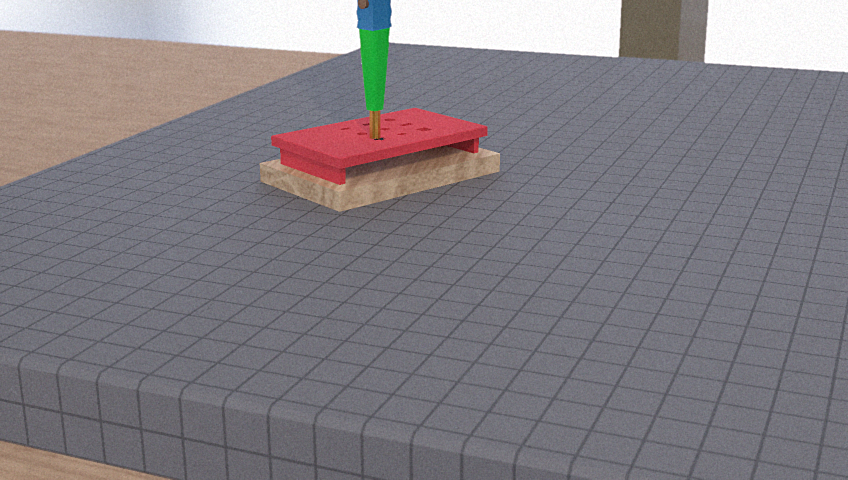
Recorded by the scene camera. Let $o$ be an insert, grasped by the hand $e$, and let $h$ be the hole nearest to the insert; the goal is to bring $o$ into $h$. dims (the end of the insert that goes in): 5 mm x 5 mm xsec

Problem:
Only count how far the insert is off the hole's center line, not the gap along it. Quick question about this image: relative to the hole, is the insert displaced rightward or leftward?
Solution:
It's displaced leftward.
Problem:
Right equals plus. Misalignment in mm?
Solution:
-1.8 mm
